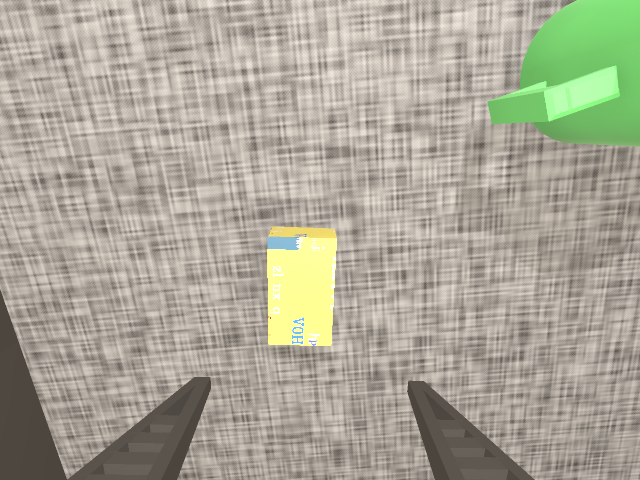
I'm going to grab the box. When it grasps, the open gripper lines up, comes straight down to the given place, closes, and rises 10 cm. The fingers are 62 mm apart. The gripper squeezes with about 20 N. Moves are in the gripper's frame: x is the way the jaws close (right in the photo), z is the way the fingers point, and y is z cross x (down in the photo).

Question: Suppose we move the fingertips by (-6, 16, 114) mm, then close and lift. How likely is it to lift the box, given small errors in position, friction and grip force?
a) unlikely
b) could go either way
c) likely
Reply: c
